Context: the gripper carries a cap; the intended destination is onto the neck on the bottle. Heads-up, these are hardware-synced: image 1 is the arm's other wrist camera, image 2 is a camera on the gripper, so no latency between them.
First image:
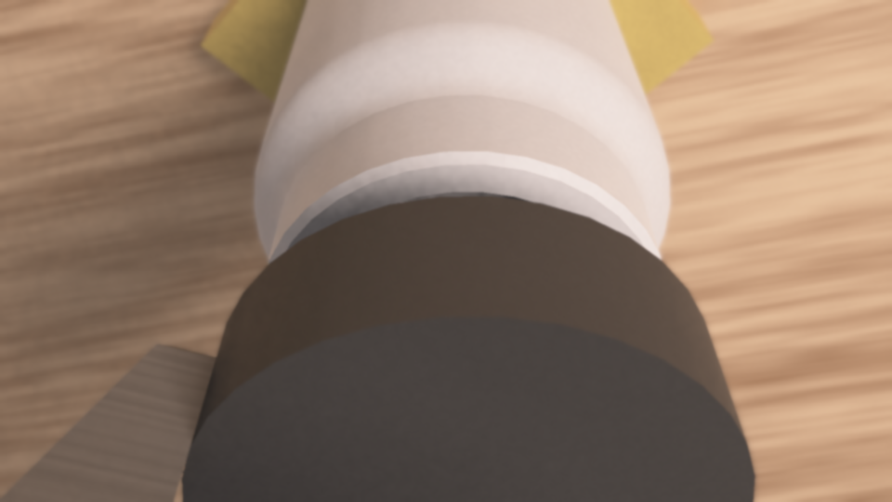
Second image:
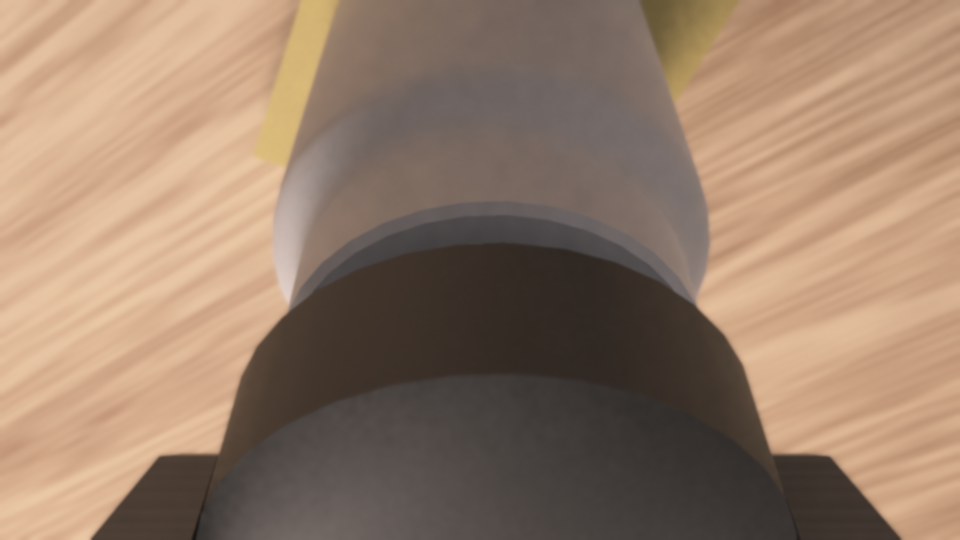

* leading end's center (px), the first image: (464, 394)
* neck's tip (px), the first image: (464, 329)
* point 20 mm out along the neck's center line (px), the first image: (468, 461)
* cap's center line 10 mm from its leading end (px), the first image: (466, 465)
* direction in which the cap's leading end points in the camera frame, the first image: [0.00, -0.62, 0.78]
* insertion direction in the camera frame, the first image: [0.00, -0.62, 0.78]
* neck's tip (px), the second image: (492, 382)
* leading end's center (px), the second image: (493, 445)
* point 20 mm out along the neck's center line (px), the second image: (494, 524)
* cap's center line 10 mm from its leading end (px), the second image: (494, 523)
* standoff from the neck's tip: 10 mm
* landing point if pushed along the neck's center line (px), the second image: (492, 378)
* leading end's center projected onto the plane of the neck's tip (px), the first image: (463, 332)
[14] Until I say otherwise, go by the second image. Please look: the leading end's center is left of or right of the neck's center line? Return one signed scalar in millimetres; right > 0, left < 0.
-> 0
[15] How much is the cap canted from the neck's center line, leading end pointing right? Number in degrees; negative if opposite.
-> 0
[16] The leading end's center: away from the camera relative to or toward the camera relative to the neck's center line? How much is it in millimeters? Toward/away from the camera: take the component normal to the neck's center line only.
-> 1 mm toward
